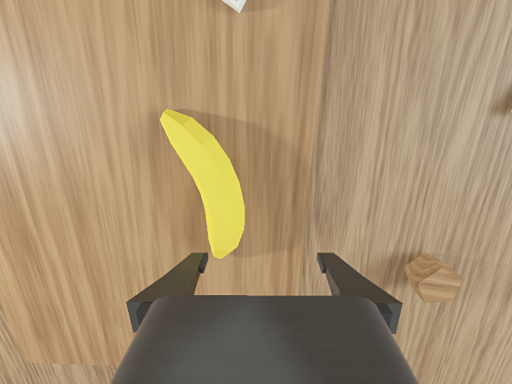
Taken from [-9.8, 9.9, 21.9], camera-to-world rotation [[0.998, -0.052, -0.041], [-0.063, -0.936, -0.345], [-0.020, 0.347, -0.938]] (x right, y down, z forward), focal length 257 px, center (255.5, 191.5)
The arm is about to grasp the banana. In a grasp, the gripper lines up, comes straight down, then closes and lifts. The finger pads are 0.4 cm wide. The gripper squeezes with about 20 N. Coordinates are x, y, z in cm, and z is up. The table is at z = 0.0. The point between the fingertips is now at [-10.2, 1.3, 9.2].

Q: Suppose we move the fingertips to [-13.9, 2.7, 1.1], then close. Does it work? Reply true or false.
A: true
